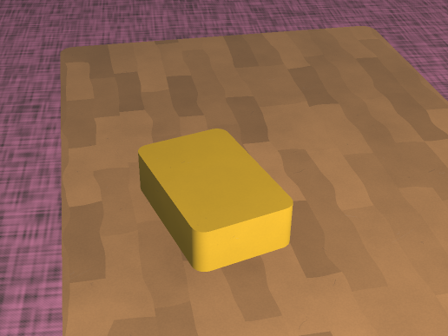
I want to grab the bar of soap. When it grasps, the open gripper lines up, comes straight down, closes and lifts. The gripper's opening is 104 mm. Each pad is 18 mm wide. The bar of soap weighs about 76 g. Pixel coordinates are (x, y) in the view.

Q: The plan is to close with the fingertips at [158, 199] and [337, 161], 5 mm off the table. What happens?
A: A finger hits the bar of soap on the way in.
